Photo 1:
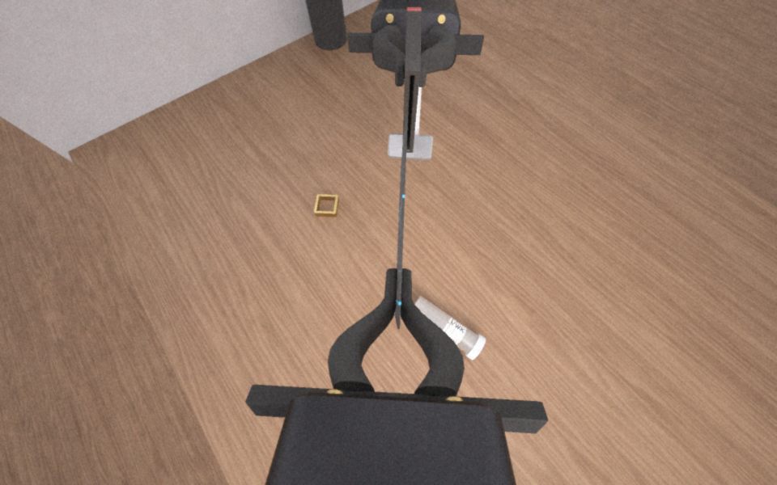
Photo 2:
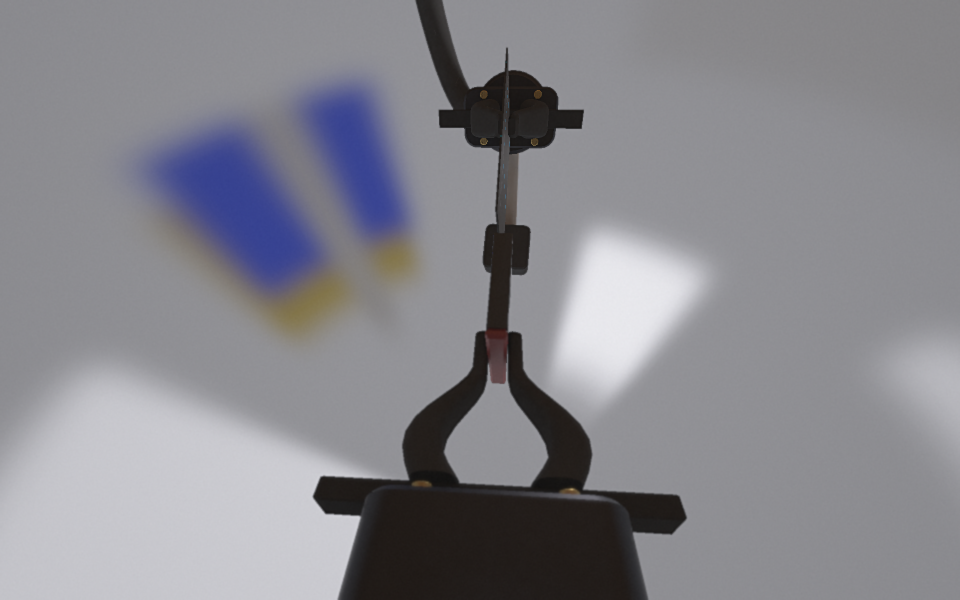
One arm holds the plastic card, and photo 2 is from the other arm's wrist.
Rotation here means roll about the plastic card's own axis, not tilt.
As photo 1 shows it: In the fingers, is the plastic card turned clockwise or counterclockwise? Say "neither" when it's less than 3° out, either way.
neither

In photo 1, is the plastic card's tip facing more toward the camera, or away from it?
away
